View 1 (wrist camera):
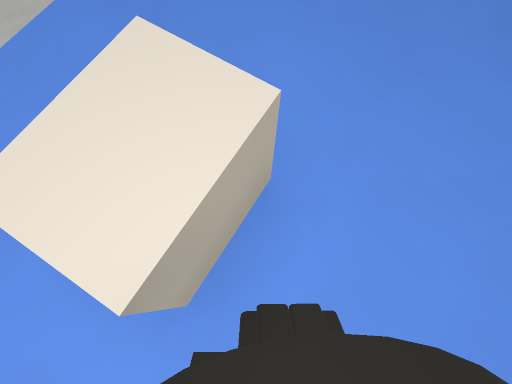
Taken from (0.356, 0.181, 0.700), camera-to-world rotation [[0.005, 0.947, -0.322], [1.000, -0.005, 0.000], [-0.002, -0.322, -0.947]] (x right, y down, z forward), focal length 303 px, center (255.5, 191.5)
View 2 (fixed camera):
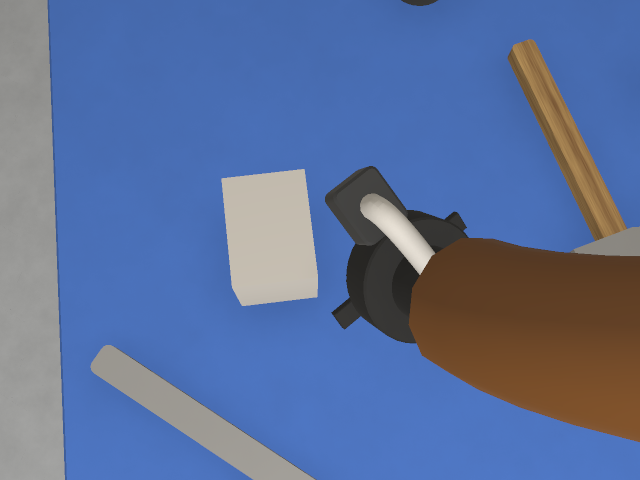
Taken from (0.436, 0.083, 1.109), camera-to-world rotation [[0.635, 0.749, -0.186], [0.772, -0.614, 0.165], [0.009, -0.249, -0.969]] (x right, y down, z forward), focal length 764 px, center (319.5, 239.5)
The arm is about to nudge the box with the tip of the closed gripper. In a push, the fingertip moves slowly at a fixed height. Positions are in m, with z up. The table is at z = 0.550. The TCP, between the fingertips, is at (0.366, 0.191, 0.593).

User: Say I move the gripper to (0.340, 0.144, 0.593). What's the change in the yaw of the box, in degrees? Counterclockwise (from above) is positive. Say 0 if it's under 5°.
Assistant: -32
